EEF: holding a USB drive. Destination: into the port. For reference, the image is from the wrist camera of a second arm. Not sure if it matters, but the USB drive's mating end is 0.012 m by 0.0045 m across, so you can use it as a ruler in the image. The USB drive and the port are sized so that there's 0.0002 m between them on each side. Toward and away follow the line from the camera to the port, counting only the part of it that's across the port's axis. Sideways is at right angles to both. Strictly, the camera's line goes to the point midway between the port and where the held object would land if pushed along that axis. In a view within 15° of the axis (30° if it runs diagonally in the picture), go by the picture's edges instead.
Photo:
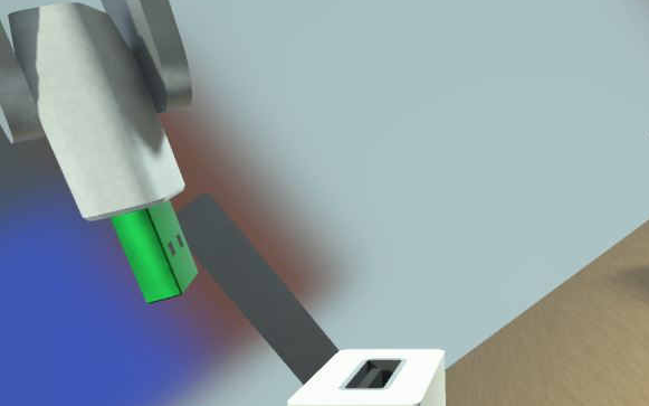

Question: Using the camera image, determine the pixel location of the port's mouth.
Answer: [375, 373]
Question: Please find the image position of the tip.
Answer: [174, 288]
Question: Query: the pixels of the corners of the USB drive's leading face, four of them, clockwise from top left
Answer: [167, 282], [199, 273], [183, 295], [146, 305]
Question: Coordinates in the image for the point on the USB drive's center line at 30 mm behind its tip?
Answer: [82, 63]
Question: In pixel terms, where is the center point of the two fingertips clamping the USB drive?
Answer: [104, 123]
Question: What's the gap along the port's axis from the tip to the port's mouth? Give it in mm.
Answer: 10.7 mm
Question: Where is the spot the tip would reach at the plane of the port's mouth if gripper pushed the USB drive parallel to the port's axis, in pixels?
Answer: [182, 362]
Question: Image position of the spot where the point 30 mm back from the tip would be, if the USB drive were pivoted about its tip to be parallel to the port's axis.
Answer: [151, 60]
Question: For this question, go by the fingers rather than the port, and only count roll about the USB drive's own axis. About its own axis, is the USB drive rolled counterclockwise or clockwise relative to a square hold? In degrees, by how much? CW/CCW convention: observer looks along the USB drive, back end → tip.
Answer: clockwise, 24°
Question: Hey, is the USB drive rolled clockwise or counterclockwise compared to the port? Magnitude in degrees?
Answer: counterclockwise, 16°
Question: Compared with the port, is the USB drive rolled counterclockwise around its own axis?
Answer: yes
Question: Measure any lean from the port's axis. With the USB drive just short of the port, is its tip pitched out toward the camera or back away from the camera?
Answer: Back away from the camera
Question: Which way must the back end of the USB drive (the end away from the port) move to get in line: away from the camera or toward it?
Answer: Away from the camera
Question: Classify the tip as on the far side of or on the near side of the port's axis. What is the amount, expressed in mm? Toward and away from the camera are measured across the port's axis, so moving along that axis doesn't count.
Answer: far side, 15.0 mm
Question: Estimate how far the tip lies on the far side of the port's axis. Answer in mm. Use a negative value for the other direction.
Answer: 15.0
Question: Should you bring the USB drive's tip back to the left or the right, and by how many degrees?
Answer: The left, 14°
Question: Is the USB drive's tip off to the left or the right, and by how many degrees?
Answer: The right, 14°
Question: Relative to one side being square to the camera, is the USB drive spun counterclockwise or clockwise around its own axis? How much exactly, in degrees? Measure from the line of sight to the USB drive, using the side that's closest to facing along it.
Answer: clockwise, 15°
